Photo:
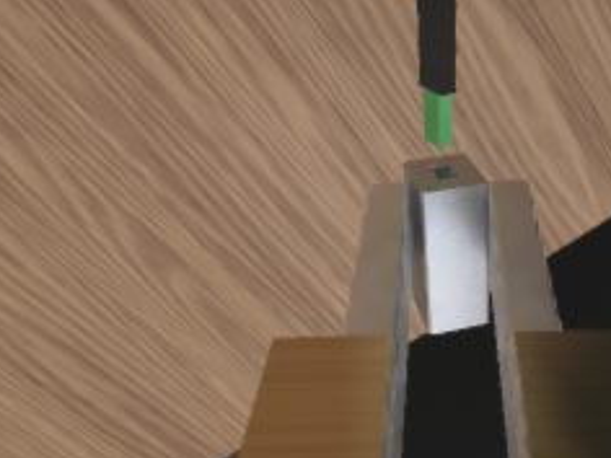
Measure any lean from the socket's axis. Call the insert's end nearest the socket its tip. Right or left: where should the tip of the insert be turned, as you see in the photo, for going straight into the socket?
right
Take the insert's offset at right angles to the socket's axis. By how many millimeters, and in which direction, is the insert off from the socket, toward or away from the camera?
3 mm away from the camera
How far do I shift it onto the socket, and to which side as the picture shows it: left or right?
1 mm to the right
